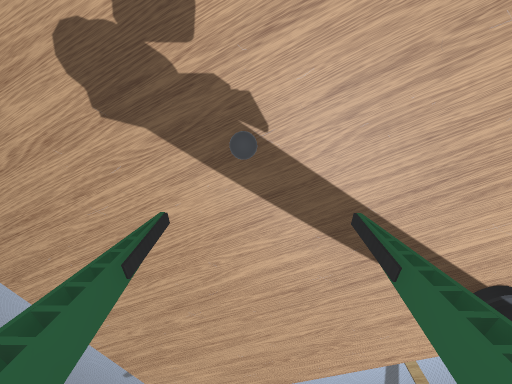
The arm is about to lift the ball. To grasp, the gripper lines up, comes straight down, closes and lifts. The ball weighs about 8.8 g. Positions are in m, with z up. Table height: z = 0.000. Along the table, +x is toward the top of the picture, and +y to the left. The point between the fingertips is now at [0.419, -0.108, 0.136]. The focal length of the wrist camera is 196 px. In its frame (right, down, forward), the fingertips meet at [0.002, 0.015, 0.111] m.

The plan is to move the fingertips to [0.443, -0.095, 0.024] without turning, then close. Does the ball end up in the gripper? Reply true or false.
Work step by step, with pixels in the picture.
Open fingertips: [197, 138] and [298, 138]
Their height above the table: 0.024 m
Way in: clear.
The fingers overlap it by 0.005 m from their tips.
They meet a corner or a slope.
That's too steep for friction to hold.
Answer: false

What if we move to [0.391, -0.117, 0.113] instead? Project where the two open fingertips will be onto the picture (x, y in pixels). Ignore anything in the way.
[201, 232] and [343, 233]

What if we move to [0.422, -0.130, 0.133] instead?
[208, 210] and [391, 211]
